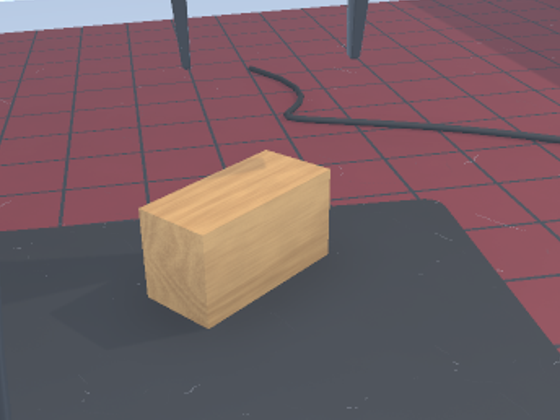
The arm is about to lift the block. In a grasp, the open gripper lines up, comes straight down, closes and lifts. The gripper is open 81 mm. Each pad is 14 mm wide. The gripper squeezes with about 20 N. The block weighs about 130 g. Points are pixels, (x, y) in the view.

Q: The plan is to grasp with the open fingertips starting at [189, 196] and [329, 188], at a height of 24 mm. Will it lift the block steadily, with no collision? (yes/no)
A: no
